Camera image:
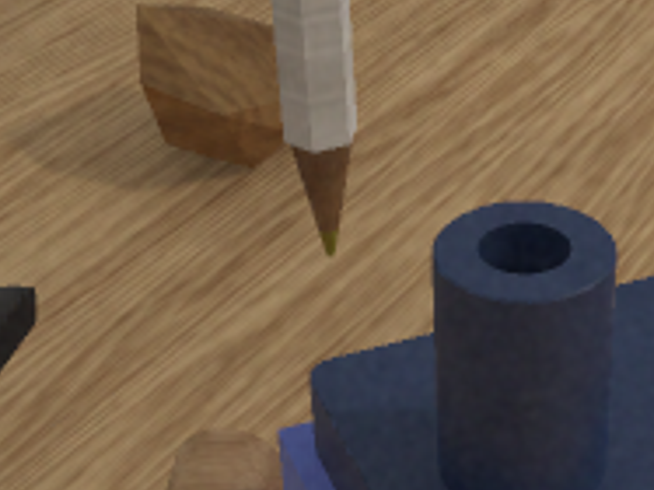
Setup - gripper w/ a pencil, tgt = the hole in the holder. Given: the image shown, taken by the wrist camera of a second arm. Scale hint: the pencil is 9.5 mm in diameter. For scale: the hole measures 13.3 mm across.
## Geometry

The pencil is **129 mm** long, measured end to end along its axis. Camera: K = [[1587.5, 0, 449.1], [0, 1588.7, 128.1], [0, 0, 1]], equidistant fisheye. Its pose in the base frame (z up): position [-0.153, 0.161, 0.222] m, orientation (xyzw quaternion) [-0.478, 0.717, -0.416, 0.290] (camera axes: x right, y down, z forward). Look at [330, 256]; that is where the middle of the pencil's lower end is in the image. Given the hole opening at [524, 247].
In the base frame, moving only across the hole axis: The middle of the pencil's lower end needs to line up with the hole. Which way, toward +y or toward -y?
-y
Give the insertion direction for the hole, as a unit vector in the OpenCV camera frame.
[0.02, 0.87, 0.48]
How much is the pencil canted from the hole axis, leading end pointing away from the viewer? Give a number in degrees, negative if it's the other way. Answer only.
0
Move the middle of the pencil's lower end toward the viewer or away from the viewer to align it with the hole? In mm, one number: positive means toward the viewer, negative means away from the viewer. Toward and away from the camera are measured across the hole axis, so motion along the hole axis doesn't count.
-16.7
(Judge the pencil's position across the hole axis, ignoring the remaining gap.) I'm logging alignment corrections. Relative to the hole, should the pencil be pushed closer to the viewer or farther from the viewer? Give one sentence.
It should be pushed farther from the viewer.
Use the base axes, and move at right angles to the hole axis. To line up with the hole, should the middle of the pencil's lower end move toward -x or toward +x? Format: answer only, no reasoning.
+x
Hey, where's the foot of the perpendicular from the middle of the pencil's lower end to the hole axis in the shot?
[524, 183]
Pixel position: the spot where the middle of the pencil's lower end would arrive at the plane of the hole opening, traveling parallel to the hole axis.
[335, 322]
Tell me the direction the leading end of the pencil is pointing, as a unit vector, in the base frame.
[0.00, -0.01, -1.00]
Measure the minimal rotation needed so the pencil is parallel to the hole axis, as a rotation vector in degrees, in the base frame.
[1, 0, 0]
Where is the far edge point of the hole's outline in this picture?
[521, 222]
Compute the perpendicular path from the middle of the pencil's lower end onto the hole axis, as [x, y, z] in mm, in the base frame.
[6.4, -30.4, 0.0]
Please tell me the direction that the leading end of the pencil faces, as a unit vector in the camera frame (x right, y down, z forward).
[0.03, 0.87, 0.49]
